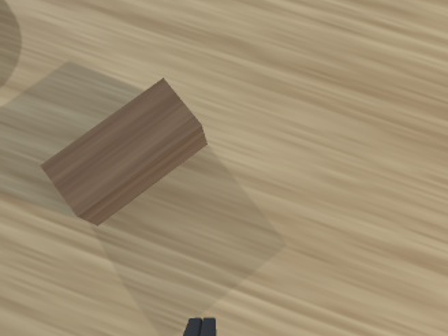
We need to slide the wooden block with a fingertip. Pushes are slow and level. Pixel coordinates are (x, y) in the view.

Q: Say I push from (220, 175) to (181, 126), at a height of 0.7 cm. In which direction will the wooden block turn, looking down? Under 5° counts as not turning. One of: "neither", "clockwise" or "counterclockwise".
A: counterclockwise

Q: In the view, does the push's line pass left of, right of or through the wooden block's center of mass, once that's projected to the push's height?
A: Right of it

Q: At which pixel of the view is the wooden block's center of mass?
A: (129, 154)

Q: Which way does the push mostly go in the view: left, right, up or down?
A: up
